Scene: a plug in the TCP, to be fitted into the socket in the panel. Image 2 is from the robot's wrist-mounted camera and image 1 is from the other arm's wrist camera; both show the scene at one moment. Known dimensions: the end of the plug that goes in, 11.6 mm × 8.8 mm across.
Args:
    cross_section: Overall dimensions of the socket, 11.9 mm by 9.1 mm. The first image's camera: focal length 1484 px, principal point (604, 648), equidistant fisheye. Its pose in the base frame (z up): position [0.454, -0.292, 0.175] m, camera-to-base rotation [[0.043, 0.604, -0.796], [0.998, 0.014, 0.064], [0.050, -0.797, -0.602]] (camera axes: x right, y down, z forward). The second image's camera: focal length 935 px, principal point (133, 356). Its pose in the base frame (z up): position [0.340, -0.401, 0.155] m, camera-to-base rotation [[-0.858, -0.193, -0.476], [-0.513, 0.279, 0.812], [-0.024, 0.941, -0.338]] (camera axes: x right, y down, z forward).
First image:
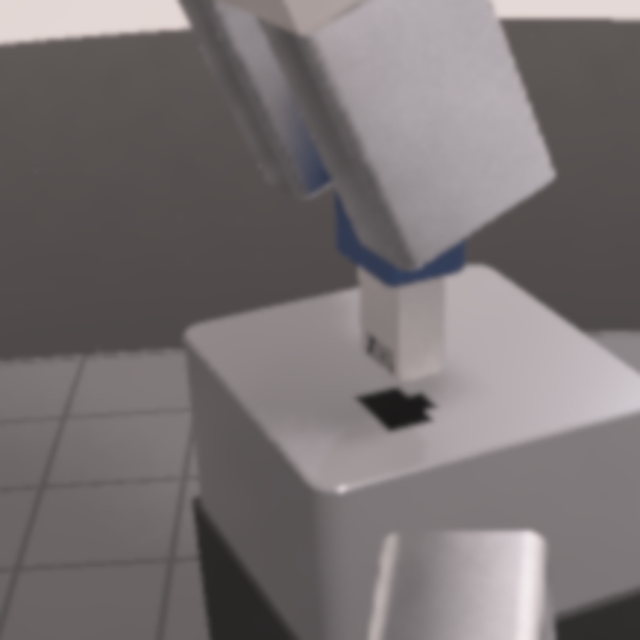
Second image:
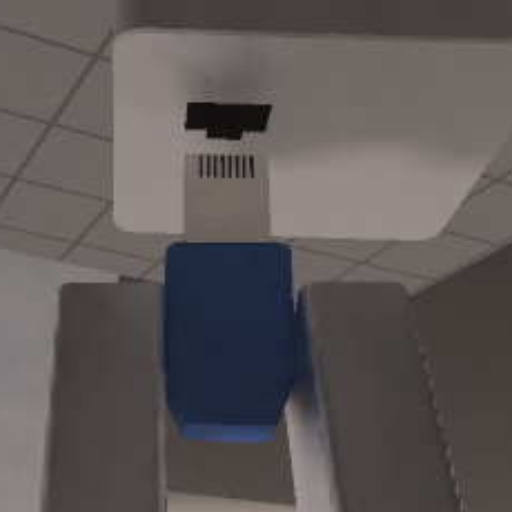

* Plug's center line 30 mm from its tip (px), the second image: (227, 363)
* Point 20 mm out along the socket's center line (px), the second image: (228, 242)
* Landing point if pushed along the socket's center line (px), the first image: (402, 407)
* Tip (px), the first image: (401, 362)
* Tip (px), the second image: (224, 164)
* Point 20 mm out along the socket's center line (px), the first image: (390, 276)
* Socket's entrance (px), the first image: (393, 408)
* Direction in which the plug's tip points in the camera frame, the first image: [-0.05, 0.80, 0.60]
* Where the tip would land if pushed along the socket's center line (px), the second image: (224, 122)
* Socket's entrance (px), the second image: (227, 117)

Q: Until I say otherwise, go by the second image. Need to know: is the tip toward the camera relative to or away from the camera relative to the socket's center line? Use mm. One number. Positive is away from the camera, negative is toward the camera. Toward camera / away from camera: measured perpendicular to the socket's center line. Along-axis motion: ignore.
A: 1.2

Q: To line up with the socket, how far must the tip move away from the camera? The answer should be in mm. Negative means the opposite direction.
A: -1.2

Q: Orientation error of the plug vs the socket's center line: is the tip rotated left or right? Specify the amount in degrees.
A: Left, 0.2°
